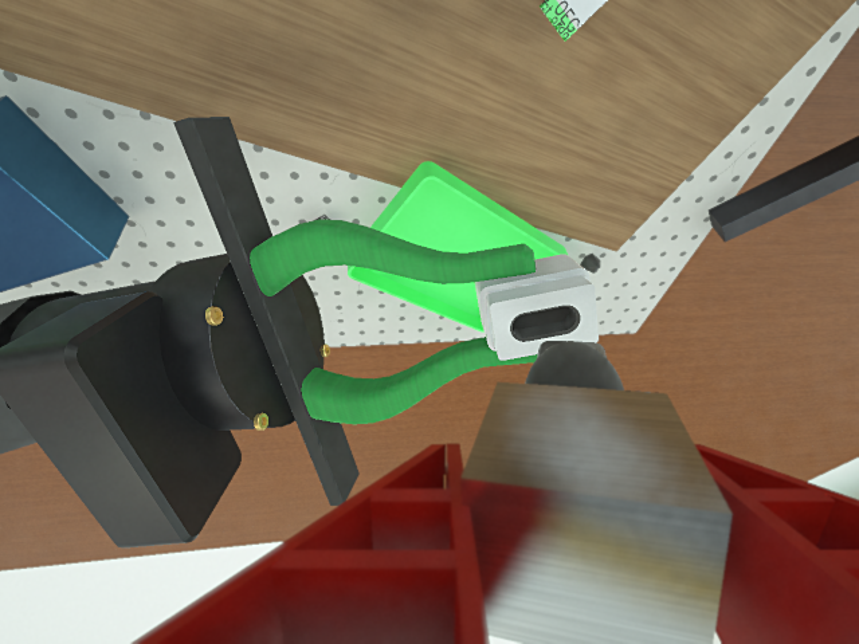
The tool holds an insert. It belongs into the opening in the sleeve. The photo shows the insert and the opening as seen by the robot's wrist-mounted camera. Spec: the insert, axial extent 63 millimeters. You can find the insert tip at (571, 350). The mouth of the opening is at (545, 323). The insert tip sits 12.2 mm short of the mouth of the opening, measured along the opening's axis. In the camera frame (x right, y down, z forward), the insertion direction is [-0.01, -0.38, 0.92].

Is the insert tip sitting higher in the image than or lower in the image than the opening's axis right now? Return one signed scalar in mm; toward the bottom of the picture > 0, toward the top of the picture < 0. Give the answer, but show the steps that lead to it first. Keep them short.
Tip at (571, 350), opening at (545, 323)
Gap along the axis ≈ 12.2 mm
Pushed straight in, it lands at (555, 328)
Its miss has a component of 4.6 px toward the bottom of the picture
Scale that way ≈ 3.83 px/mm
Offset = 4.6 / 3.83 = 1.2 mm
Answer: 1.2
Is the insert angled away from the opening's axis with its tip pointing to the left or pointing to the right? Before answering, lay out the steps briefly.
Tip at (571, 350)
50 mm back along its center line: (577, 486)
If it were straight, that would be at (703, 546)
The difference has a component of 127.2 px to the left
At about 8.85 px/mm, that's 127.2 / 8.85 = 14.4 mm
Its back end leans asin(14.4 / 50) = 17° that way, so its tip points to the right
Answer: right
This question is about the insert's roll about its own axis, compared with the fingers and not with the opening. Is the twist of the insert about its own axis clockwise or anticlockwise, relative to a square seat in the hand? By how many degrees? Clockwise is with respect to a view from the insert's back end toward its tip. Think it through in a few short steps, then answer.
Across its tip, its midline runs from (540, 349) to (602, 352)
Square in the fingers, that would run from (540, 348) to (602, 353)
So it's rolled about 2° anticlockwise
Answer: 2° anticlockwise
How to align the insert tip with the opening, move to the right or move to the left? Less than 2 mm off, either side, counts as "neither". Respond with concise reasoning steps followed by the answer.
Tip at (571, 350), opening at (545, 323)
Gap along the axis ≈ 12.2 mm
Pushed straight in, it lands at (555, 328)
Its miss has a component of 11.4 px to the right
Scale that way ≈ 4.13 px/mm
Offset = 11.4 / 4.13 = 2.8 mm
Answer: left
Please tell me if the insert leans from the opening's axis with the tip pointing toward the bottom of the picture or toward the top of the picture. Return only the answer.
down
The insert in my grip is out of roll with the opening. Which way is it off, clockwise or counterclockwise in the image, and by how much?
Clockwise, by 8°.
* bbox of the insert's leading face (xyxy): [540, 340, 602, 361]
